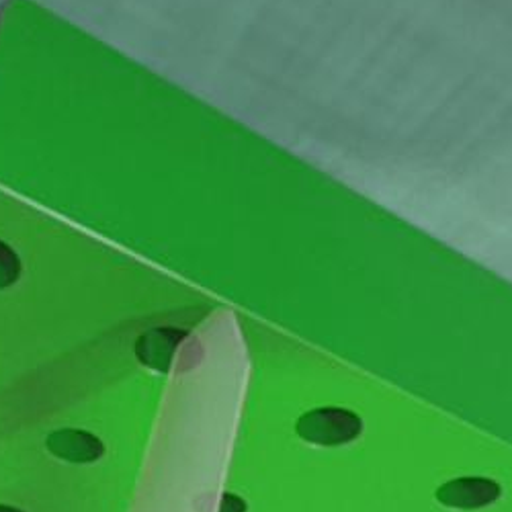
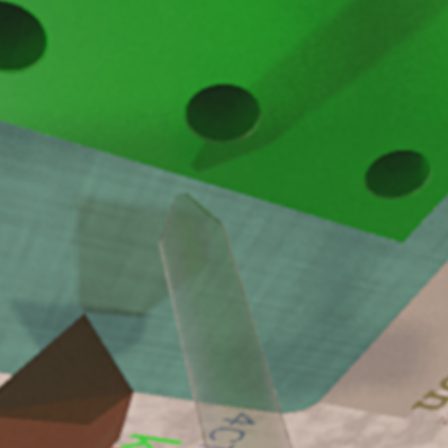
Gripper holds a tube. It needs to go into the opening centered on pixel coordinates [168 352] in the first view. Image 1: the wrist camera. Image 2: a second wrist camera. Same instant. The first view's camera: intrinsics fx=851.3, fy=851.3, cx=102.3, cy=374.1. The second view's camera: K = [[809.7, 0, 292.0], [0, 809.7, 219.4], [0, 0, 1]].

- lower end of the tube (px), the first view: (224, 313)
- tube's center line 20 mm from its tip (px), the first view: (196, 420)
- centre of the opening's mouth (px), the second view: (223, 114)
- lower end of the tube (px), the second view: (182, 198)
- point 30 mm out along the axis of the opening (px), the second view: (235, 266)
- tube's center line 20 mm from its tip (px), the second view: (207, 291)
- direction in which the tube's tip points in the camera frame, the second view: [-0.27, -0.69, 0.67]
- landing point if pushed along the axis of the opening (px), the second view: (181, 181)
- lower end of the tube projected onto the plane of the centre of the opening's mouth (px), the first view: (225, 295)
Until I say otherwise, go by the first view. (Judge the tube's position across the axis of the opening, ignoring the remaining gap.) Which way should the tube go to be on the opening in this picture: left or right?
left
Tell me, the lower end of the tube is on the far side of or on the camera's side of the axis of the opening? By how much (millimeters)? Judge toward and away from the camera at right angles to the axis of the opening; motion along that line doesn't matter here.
13.2 mm to the camera's side
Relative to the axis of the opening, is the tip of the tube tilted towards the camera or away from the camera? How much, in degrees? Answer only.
1° towards
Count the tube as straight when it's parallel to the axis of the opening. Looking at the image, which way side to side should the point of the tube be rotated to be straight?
Left
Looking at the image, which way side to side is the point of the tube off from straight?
Right
